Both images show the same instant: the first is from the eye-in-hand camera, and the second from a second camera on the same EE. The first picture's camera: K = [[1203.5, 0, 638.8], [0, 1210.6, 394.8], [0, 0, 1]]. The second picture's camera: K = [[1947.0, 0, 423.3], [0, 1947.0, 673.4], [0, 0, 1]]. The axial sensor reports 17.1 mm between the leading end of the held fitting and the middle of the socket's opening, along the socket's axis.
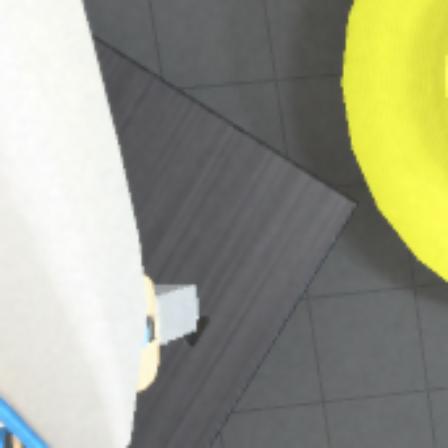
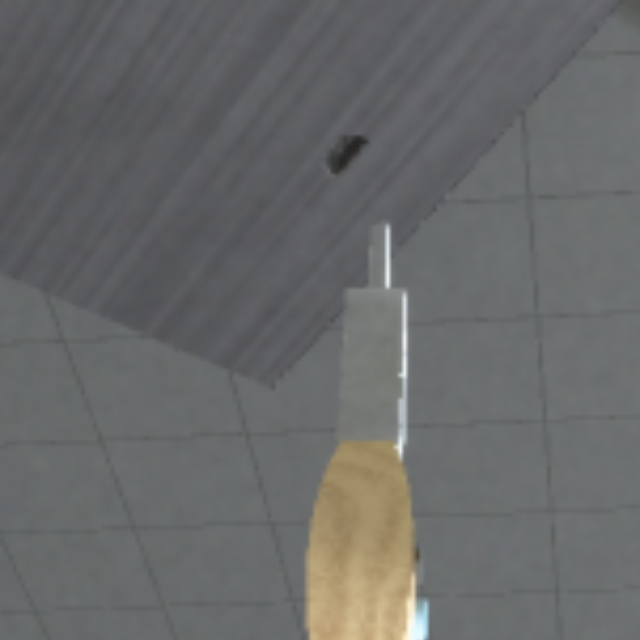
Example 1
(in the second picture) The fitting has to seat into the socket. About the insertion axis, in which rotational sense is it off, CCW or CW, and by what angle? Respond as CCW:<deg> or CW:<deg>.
CCW:33
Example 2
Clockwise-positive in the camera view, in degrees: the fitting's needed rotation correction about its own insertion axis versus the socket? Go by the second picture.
33°
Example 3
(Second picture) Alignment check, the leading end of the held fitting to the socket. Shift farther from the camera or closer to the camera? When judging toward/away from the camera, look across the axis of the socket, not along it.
Farther
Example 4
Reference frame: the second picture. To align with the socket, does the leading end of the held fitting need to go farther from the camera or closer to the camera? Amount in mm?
Farther, 6.3 mm
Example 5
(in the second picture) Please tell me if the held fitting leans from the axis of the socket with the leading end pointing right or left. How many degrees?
0 degrees
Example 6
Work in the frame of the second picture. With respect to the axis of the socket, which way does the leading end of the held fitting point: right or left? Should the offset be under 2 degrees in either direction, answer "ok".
ok
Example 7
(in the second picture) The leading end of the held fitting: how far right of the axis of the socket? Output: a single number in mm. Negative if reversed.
3.9
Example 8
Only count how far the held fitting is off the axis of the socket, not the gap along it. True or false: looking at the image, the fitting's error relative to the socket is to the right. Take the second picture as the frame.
True
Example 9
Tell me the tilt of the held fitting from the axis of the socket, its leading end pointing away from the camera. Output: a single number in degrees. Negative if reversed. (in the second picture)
0
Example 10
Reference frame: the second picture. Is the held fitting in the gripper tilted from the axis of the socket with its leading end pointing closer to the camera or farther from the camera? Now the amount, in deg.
0 degrees
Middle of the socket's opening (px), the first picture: (194, 329)
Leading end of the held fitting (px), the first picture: (192, 302)
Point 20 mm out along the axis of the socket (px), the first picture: (158, 345)
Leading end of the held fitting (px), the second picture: (380, 240)
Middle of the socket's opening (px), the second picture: (342, 154)
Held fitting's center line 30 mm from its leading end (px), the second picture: (367, 514)
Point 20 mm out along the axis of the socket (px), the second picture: (332, 311)
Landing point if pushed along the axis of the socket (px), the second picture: (386, 106)
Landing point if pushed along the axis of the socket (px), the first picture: (219, 292)
